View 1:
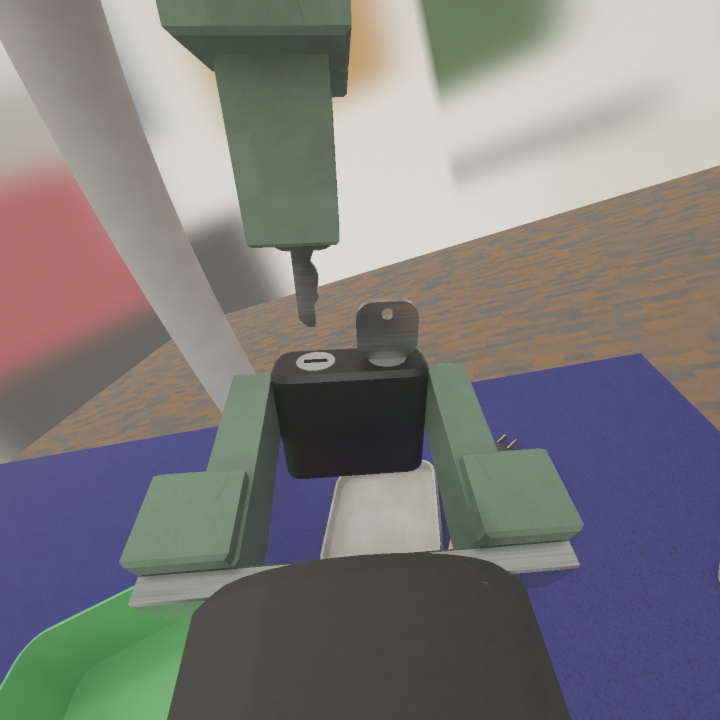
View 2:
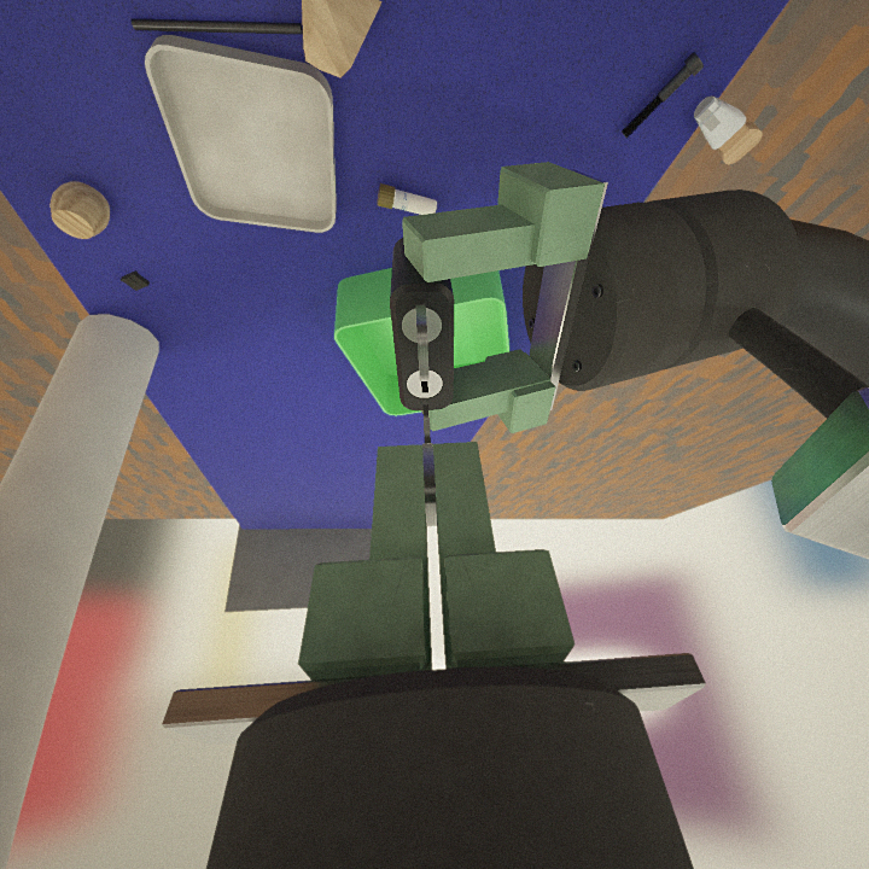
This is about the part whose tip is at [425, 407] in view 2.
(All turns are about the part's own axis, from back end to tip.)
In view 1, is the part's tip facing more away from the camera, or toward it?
Away
